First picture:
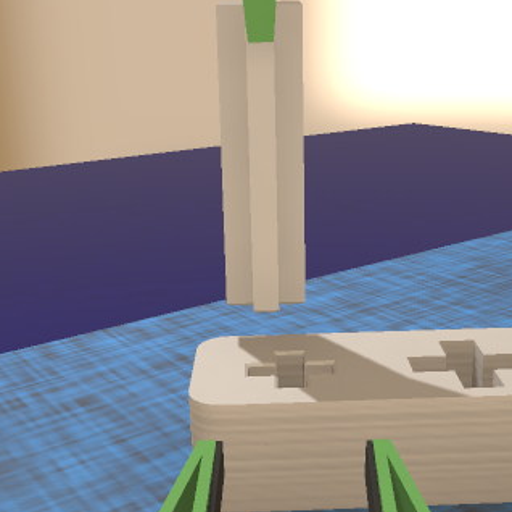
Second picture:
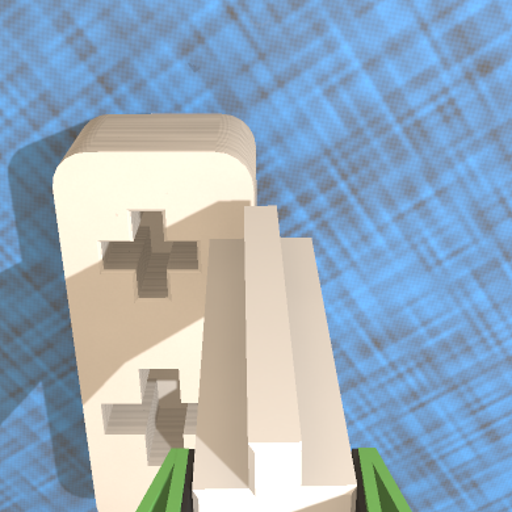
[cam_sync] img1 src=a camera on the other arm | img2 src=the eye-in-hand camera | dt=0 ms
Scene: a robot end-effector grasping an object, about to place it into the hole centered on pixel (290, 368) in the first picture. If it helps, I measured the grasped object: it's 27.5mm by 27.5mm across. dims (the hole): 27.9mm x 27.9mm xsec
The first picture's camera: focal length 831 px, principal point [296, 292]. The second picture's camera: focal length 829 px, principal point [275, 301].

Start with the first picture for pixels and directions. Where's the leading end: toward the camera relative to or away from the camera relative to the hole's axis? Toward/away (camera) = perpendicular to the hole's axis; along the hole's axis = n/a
Away
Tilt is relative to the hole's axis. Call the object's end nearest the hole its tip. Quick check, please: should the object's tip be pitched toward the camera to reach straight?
No
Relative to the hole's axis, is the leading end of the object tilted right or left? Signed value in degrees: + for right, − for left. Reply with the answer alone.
0
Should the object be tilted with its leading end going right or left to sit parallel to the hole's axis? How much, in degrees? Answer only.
0 degrees
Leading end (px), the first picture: [266, 301]
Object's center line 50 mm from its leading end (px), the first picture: [262, 160]
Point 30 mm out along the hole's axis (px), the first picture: [289, 279]
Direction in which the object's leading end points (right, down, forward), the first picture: [0.01, 0.96, 0.28]
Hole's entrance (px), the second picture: [149, 257]
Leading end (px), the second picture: [260, 251]
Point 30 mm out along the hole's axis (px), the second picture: [134, 307]
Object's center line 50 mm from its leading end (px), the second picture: [266, 349]
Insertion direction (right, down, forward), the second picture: [0.00, -0.48, 0.88]
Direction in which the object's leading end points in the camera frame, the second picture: [-0.04, -0.49, 0.87]
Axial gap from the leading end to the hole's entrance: 12 mm
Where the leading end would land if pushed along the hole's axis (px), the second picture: [261, 233]
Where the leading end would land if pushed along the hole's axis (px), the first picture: [267, 333]
